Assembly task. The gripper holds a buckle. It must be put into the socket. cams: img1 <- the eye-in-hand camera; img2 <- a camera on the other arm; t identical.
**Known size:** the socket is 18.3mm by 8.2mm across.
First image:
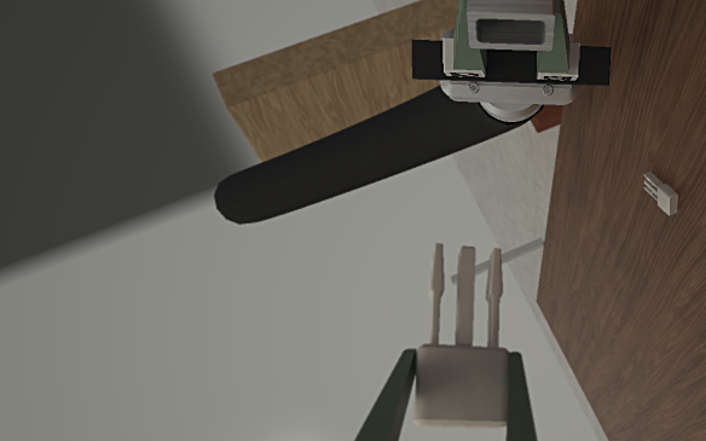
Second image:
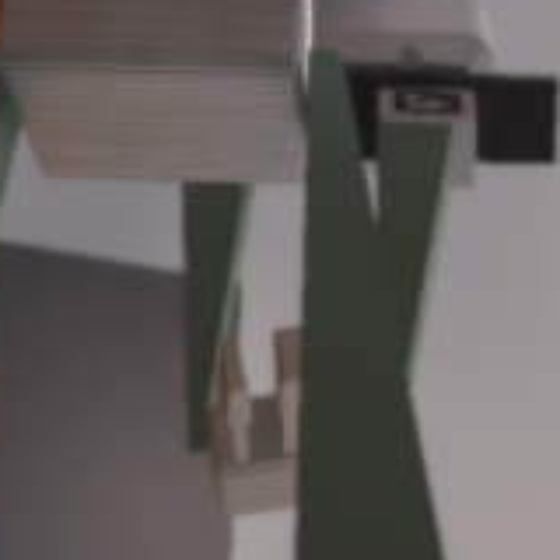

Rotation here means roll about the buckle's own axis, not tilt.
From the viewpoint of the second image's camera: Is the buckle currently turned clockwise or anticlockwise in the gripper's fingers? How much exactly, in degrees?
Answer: 11° anticlockwise
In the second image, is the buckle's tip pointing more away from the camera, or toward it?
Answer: Toward
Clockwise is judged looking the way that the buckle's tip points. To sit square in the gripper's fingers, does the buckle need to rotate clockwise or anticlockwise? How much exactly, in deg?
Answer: 11° anticlockwise
